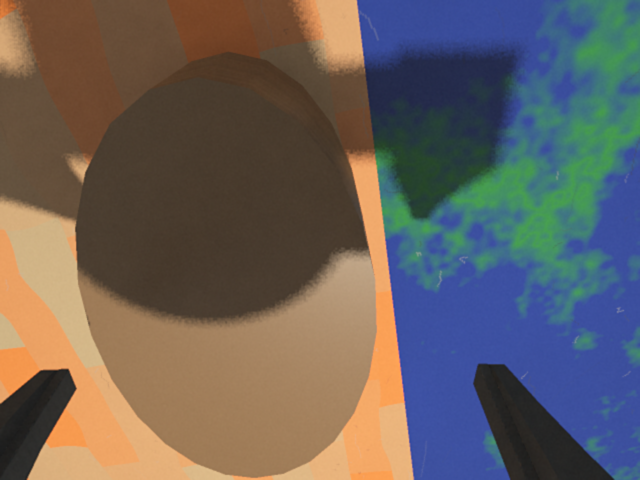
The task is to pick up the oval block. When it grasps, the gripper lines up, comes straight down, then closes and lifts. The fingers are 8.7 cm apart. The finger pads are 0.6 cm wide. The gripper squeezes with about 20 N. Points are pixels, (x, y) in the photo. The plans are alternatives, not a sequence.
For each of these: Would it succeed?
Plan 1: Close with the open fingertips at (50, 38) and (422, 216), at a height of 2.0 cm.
No
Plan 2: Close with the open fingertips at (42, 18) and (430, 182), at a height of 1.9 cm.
No
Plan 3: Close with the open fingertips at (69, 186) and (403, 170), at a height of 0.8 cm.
Yes
